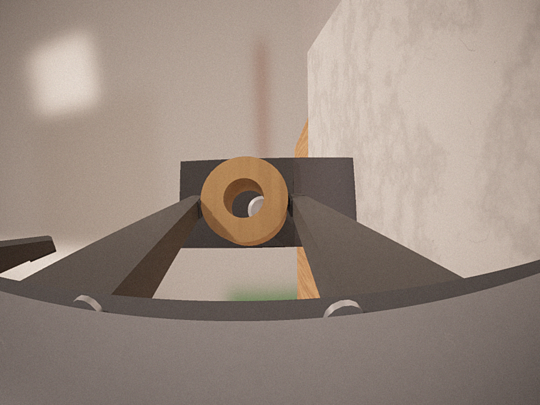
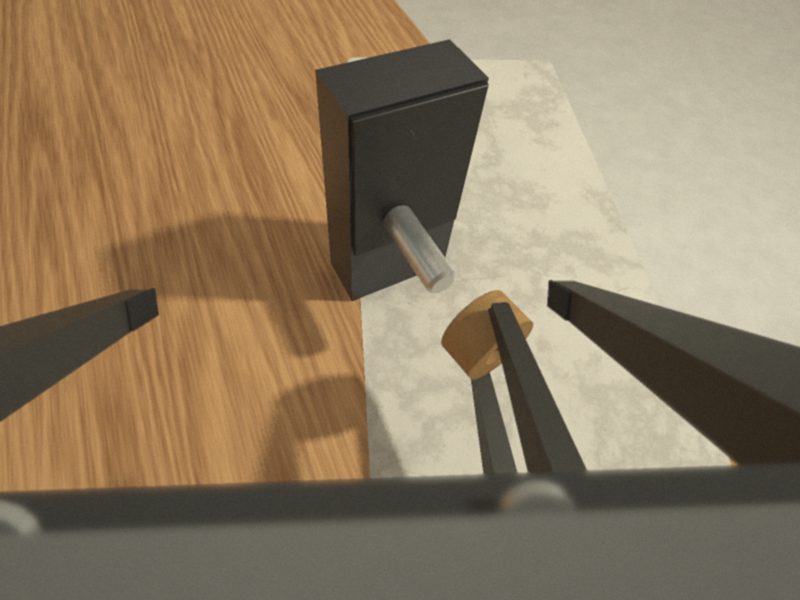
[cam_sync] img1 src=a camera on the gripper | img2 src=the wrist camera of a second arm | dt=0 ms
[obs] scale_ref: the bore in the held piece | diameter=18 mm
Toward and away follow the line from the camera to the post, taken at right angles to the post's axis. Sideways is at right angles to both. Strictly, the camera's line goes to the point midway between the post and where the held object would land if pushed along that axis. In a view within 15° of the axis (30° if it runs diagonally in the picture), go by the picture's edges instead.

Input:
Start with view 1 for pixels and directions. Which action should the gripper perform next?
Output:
Swing the held piece's back end 3° right and 7° down in the image, pivoting on its leading end. Shift the held piece 5.9 mm right and 0.6 mm up in the image. Then slide it straight on.
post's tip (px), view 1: (262, 209)
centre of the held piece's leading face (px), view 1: (249, 207)
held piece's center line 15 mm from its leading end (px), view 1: (245, 200)
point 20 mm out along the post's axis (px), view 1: (261, 207)
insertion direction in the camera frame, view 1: [-0.01, 0.09, 1.00]
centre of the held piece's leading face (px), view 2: (472, 319)
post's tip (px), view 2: (443, 284)
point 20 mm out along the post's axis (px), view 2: (463, 314)
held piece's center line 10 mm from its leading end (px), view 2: (486, 334)
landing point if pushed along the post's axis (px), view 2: (444, 278)
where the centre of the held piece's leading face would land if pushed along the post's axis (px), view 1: (252, 210)
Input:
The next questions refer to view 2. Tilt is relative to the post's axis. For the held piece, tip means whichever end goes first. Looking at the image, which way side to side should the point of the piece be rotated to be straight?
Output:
Right
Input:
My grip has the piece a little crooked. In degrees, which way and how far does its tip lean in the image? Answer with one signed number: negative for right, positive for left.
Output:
8°
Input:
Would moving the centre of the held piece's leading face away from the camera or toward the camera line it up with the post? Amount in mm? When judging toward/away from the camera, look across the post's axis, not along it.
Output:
away, 5.5 mm
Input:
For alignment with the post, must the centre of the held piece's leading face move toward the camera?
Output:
no
